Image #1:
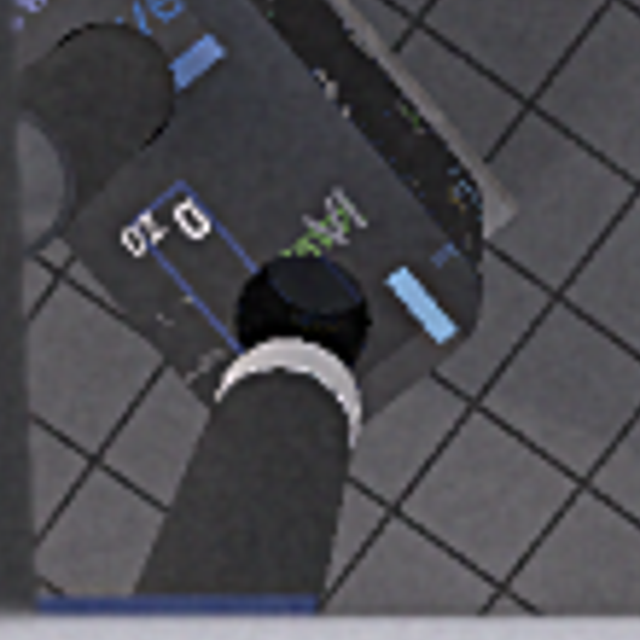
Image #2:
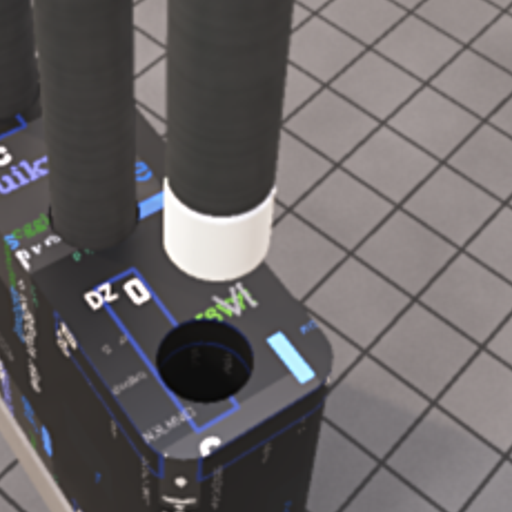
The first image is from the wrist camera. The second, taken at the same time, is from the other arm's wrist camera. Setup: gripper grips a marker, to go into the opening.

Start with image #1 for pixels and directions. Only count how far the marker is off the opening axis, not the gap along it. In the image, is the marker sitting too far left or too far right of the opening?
Right

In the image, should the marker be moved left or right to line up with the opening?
Left

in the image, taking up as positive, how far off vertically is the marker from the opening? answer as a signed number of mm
-2 mm

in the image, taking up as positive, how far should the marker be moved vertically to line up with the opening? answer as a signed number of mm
+2 mm
